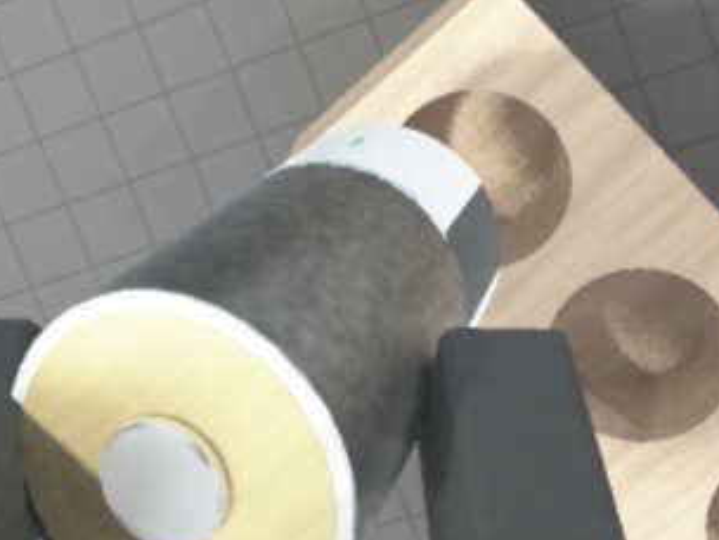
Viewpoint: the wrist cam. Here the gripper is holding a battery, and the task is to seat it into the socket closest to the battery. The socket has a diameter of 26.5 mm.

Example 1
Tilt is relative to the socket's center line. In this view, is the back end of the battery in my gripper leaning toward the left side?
Yes
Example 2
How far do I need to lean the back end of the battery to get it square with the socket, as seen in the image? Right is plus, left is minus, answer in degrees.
14°
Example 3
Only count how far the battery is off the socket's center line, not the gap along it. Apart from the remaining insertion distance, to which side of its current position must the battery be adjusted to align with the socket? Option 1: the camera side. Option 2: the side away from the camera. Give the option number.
2
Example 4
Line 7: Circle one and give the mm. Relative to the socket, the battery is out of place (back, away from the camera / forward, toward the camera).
Forward, toward the camera, 3 mm
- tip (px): [384, 237]
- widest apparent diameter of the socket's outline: 190 px
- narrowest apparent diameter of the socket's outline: 180 px
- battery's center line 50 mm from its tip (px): [167, 478]
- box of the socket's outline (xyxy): [382, 89, 571, 270]
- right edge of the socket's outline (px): [572, 181]
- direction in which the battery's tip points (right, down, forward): [0.37, -0.17, 0.91]
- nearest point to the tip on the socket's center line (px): [488, 264]
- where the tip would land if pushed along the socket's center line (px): [394, 160]
